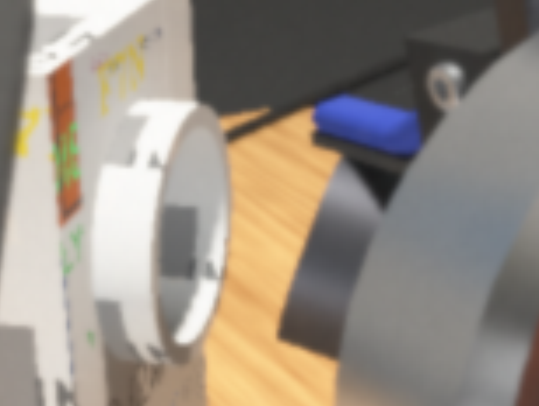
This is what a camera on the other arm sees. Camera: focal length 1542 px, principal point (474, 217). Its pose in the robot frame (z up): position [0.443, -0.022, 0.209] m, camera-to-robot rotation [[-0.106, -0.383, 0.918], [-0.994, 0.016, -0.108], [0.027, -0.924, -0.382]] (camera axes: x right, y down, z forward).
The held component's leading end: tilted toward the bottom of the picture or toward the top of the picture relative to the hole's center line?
up

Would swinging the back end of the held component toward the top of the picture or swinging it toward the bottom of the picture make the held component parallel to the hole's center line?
up

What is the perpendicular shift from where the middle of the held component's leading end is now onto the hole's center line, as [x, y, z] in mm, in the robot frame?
[4.2, -1.1, -3.2]

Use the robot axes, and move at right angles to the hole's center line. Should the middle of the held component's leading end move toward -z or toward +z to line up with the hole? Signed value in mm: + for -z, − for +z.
3

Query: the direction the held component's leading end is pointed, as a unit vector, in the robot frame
[0.21, 0.93, 0.30]

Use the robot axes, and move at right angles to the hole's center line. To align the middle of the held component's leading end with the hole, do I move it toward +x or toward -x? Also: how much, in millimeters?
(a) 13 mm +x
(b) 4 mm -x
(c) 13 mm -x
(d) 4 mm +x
d

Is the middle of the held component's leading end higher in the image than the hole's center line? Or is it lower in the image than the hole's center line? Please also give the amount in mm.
1 mm higher

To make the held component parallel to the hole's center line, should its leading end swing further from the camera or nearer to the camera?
further

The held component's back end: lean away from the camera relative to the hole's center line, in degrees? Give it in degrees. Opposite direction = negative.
8

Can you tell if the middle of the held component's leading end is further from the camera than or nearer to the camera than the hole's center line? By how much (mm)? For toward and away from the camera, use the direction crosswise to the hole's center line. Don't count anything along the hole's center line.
5 mm nearer

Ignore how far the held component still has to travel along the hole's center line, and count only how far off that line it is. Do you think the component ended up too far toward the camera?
Yes
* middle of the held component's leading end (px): (315, 236)
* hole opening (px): (194, 235)
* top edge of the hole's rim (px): (203, 127)
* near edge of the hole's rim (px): (159, 232)
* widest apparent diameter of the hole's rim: 217 px
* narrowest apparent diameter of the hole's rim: 65 px
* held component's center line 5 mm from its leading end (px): (351, 249)
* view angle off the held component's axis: 86°
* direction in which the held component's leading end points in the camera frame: [-0.94, -0.35, -0.02]
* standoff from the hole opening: 18 mm
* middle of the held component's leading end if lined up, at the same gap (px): (323, 245)
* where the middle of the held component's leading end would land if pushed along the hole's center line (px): (183, 225)
